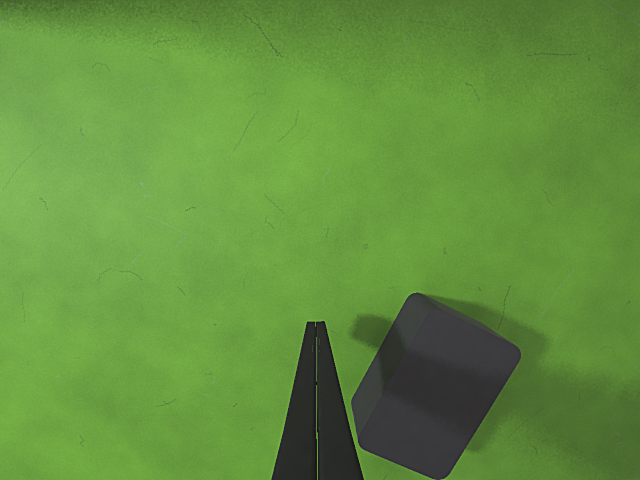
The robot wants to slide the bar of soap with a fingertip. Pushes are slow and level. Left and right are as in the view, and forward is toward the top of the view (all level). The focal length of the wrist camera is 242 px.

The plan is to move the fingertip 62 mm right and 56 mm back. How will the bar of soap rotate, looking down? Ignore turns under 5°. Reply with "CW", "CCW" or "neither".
CCW

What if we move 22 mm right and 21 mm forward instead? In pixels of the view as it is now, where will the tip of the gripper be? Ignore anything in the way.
(360, 291)
